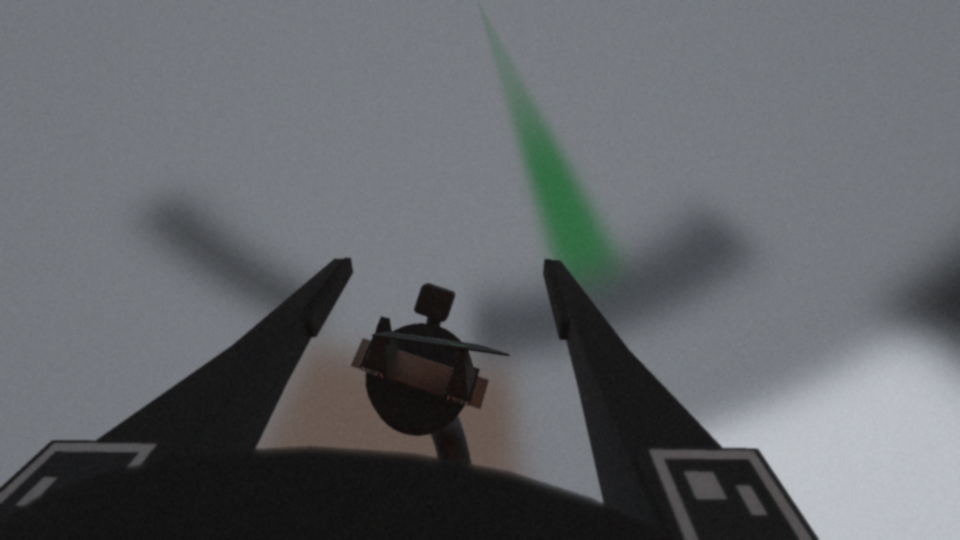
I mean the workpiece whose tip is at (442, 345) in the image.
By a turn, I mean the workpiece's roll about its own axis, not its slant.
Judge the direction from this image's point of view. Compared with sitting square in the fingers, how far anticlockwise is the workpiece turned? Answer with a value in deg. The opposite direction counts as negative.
9.7

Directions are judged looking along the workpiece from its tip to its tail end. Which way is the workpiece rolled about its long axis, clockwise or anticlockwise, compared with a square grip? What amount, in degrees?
anticlockwise, 9.7°

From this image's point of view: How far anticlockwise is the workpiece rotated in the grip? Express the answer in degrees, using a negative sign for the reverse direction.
9.7

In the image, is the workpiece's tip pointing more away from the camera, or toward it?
toward
